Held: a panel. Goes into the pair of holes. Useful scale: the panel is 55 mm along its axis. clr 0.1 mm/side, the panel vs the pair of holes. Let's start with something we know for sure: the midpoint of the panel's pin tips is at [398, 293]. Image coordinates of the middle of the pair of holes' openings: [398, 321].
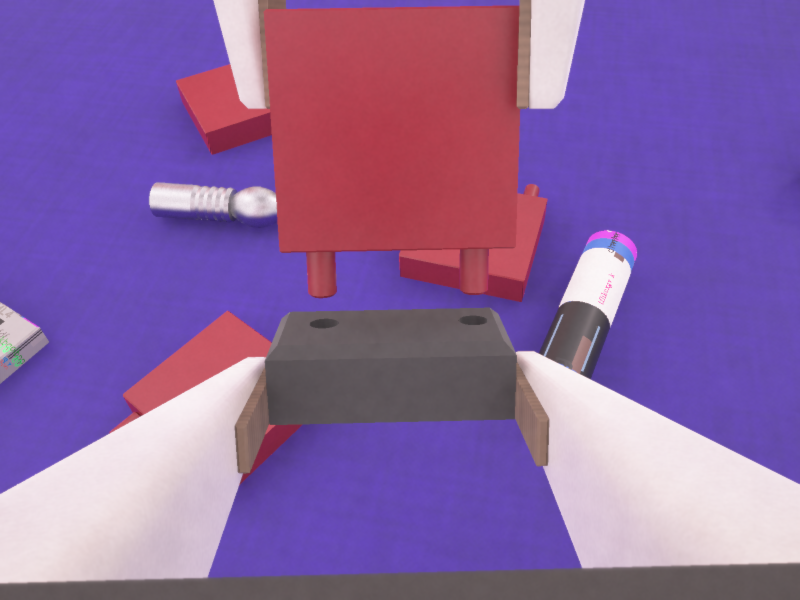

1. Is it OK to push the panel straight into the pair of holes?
Yes. It's lined up and straight, so push it straight in.
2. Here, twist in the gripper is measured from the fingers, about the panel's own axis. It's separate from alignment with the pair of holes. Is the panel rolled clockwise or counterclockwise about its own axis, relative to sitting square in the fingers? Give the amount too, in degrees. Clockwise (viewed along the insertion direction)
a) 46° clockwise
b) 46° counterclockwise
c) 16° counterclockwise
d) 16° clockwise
c
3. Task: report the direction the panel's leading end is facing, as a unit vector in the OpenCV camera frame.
[0.02, 0.95, 0.30]
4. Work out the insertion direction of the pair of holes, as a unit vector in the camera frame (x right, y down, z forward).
[0.02, 0.95, 0.30]
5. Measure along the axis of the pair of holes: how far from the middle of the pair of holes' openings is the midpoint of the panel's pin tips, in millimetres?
6.3 mm
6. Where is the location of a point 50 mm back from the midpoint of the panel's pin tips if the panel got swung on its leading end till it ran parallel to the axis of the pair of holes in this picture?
[394, 39]
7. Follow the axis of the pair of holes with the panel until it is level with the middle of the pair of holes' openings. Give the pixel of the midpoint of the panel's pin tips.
[398, 321]
